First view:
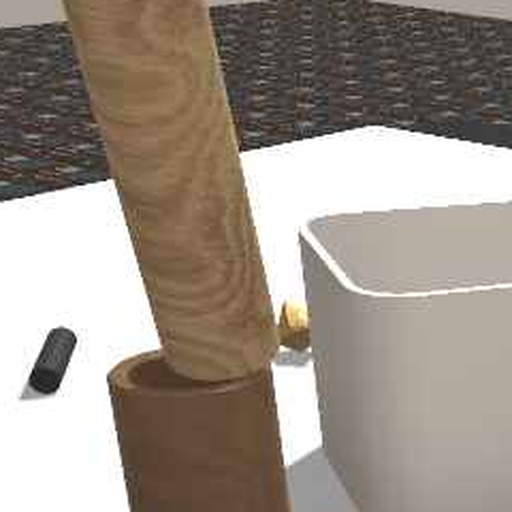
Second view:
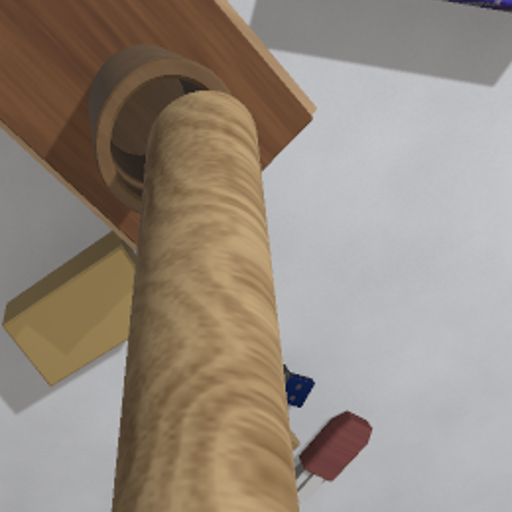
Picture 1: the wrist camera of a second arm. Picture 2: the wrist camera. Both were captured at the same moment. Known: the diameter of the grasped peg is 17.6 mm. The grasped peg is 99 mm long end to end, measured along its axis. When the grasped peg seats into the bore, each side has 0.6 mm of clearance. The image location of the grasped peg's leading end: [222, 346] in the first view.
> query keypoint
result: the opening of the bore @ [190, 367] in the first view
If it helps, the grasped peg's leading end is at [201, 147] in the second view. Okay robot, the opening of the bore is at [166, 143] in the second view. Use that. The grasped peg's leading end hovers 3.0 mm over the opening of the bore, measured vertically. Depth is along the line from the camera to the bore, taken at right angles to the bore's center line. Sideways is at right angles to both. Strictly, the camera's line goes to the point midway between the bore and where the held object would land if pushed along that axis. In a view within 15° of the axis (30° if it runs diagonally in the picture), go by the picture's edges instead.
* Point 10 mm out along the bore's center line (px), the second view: [174, 154]
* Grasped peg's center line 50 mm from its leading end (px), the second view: [202, 361]
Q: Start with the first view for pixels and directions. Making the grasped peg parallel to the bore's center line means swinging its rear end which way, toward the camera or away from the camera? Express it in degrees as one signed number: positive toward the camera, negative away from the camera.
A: -18
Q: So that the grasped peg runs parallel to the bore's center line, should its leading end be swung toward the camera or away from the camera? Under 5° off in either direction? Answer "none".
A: Toward
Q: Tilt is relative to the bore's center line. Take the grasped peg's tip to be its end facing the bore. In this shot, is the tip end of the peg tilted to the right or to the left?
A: It's tilted to the right.
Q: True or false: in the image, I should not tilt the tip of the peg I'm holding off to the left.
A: False
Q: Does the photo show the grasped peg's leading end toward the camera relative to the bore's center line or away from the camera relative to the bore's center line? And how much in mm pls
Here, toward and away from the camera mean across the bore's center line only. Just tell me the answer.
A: Away, 0.4 mm
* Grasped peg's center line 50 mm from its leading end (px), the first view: [152, 66]
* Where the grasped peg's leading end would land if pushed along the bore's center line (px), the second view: [198, 143]
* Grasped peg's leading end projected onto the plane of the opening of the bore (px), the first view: [225, 363]
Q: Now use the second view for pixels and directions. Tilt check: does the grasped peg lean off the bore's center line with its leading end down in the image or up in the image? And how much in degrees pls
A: Up, 18°
